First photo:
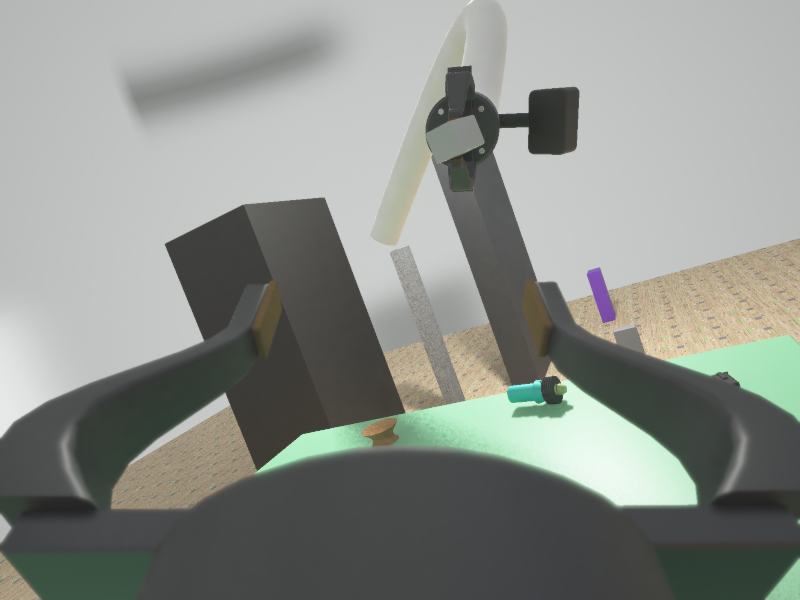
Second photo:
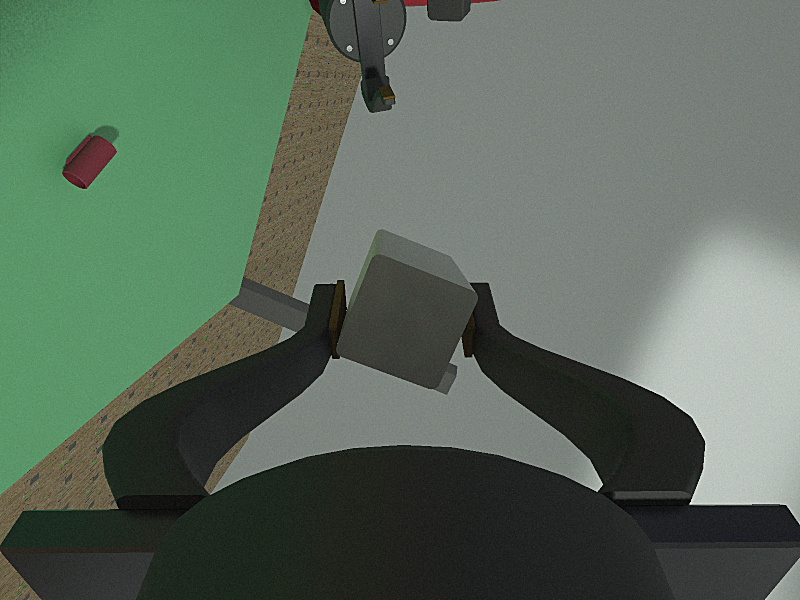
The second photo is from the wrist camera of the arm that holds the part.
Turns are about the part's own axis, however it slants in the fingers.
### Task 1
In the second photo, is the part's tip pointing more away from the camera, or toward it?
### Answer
away

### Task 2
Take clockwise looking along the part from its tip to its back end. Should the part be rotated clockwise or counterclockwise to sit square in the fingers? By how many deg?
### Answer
clockwise, 23°
